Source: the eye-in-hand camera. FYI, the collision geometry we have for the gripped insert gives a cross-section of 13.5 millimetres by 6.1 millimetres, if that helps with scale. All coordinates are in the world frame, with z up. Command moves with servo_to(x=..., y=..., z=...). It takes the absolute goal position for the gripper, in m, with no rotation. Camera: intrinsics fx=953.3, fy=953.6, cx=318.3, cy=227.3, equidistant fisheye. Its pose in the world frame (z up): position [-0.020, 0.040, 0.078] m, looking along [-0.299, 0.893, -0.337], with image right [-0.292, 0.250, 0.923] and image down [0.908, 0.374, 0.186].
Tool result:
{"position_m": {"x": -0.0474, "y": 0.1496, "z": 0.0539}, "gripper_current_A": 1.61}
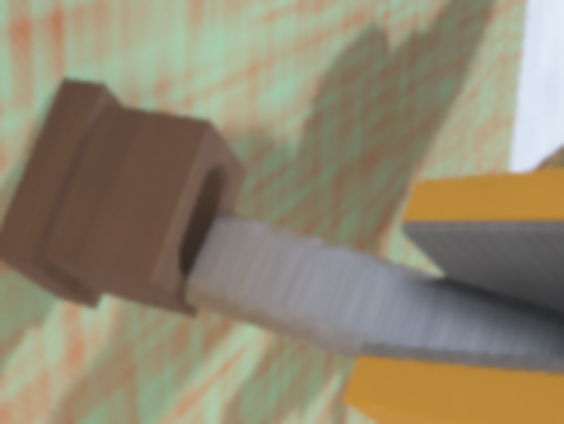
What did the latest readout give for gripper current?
1.61 A
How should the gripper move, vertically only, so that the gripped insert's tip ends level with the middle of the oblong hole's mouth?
servo_to(x=-0.0474, y=0.1496, z=0.0532)
